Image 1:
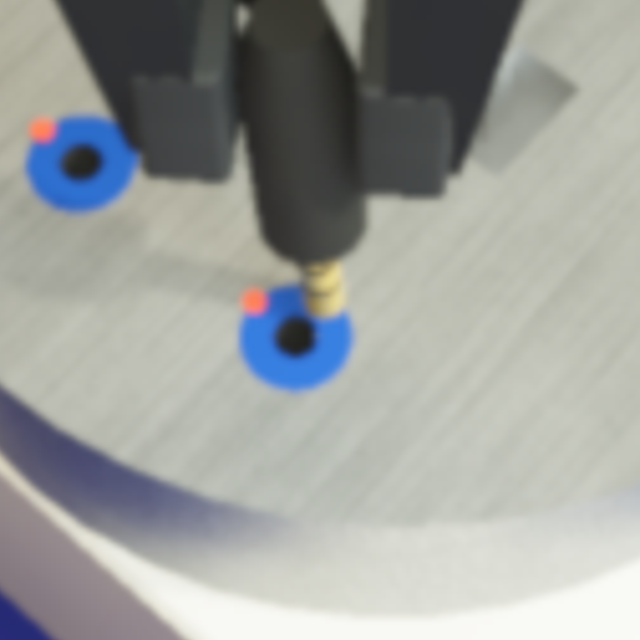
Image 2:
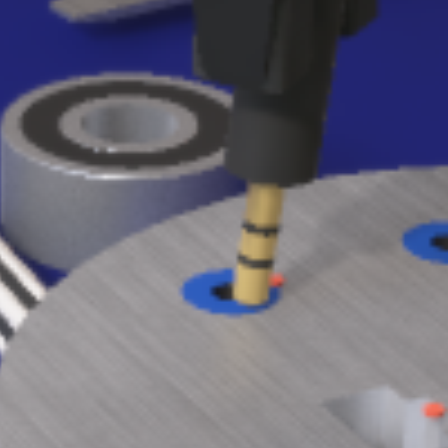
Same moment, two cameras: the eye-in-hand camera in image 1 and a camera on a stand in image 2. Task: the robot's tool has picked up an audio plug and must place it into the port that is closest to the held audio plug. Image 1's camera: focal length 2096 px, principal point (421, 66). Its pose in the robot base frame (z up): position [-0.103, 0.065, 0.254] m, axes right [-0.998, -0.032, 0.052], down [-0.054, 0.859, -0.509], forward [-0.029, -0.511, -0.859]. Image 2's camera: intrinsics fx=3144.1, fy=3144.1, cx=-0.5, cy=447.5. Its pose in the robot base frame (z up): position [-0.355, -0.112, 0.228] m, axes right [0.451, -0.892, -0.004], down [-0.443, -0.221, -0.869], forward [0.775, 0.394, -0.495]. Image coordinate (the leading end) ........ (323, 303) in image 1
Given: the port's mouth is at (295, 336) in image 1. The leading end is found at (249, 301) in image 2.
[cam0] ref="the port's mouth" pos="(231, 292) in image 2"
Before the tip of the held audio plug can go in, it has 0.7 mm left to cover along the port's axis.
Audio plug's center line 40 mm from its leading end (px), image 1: (288, 23)
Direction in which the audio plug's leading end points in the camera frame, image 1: [0.02, 0.58, 0.81]
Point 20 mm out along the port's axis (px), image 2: (238, 104)
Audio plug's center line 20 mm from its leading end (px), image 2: (279, 109)
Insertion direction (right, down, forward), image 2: [0.00, 0.87, 0.50]
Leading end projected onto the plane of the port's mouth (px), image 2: (249, 307)
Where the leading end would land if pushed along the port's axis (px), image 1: (323, 307)
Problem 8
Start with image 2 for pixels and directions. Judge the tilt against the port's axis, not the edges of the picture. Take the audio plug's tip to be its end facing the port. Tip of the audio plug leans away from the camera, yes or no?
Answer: No
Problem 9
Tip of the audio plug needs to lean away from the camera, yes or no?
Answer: Yes
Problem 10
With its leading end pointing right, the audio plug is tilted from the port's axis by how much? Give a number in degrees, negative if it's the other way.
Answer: -6
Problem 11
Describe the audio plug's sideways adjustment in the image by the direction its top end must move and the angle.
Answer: Left, 6°
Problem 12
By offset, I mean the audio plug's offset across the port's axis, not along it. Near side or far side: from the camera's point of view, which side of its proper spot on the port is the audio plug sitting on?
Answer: Near side
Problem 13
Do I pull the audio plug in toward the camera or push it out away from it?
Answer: Push it out away from the camera, 3.1 mm.
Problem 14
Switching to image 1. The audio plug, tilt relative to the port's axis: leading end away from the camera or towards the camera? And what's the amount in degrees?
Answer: Towards, 5°
